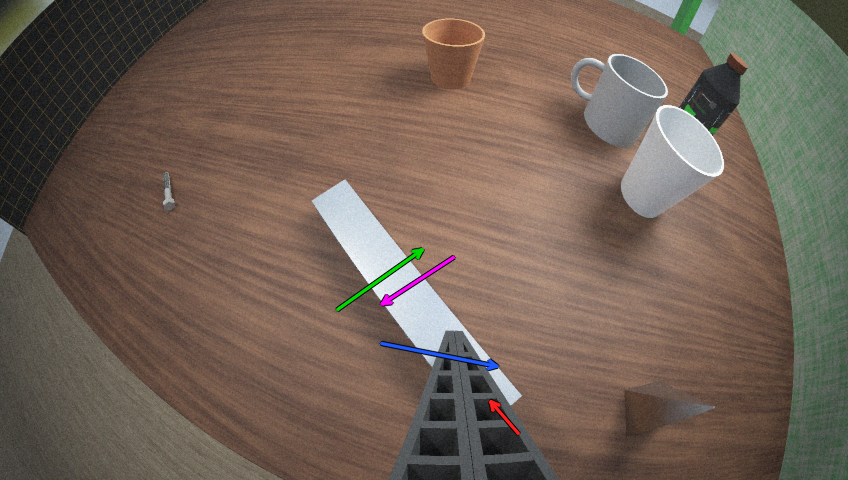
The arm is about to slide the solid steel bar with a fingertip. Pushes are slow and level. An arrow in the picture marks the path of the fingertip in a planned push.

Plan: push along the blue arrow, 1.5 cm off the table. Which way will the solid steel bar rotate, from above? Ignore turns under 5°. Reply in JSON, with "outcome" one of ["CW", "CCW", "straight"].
{"outcome": "CCW"}
